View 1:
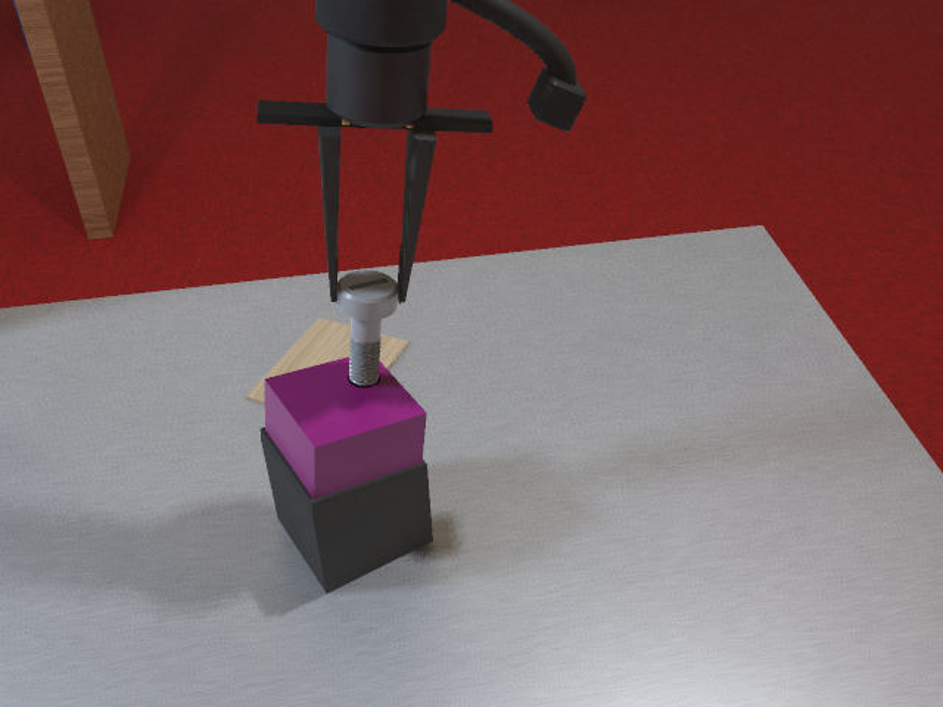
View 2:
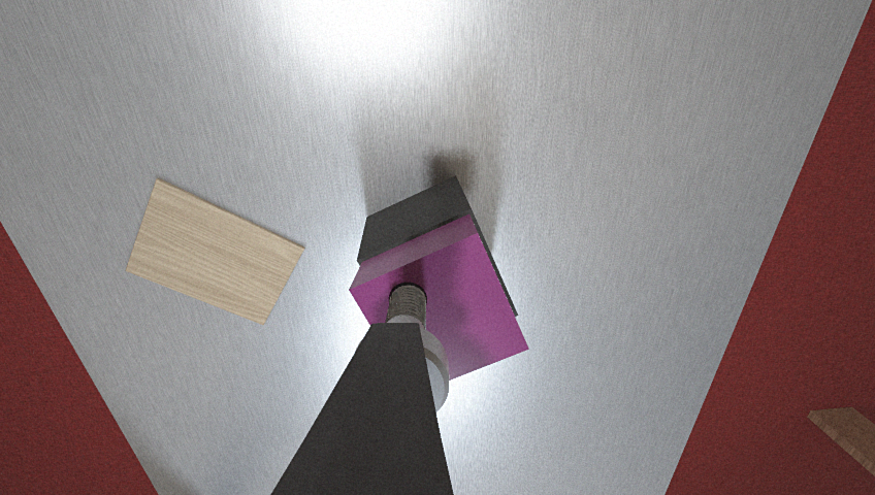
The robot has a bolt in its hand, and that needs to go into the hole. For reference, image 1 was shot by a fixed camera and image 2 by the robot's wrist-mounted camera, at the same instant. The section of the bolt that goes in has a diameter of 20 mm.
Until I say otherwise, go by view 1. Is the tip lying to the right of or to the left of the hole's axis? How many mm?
0 mm
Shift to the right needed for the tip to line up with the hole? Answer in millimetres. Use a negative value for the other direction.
0
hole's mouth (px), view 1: (363, 378)
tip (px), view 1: (363, 377)
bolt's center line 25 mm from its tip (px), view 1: (365, 345)
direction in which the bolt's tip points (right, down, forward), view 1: [-0.10, 0.82, 0.56]
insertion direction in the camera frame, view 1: [-0.10, 0.82, 0.56]
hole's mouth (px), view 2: (408, 299)
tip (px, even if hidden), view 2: (408, 300)
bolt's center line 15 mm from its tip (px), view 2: (406, 314)
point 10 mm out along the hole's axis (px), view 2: (406, 308)
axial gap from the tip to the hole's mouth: 1 mm
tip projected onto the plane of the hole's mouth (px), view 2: (408, 300)
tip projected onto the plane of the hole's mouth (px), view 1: (363, 378)
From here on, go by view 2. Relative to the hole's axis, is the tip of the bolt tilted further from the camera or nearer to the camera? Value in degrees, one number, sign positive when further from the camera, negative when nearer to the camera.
0.0
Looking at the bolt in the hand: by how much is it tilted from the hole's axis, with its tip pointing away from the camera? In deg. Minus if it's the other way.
0.0
